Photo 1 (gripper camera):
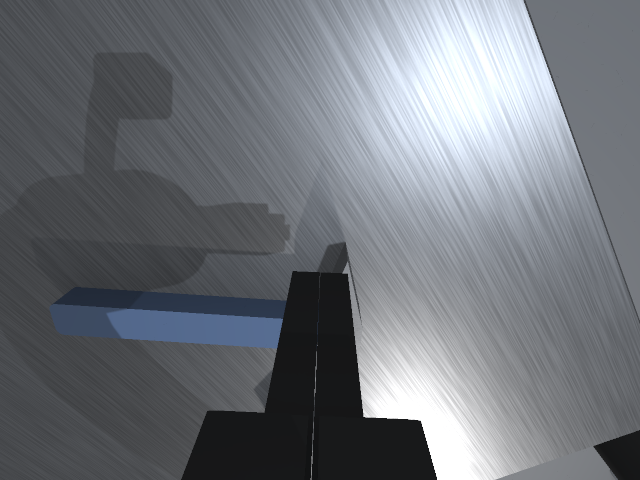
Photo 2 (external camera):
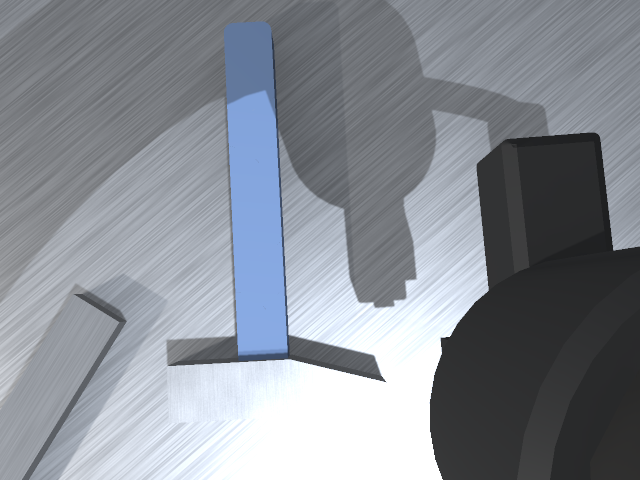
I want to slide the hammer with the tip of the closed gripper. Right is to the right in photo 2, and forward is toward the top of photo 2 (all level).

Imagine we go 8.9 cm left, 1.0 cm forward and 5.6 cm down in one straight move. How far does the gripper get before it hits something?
All the way
